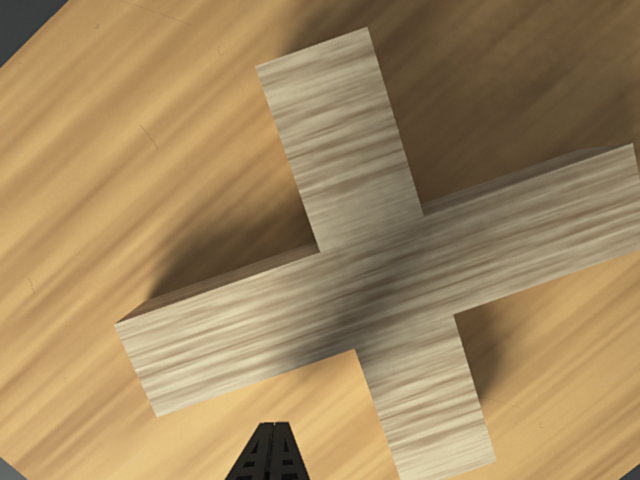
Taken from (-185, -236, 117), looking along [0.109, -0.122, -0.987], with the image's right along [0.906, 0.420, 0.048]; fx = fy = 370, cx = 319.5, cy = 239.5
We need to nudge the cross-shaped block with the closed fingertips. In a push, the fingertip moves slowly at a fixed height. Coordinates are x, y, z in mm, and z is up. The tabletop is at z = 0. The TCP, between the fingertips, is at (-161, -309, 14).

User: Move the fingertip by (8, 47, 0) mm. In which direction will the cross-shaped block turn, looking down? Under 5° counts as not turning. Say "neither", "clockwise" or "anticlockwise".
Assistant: neither

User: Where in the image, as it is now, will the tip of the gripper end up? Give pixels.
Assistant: (364, 309)

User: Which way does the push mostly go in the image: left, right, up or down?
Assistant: up
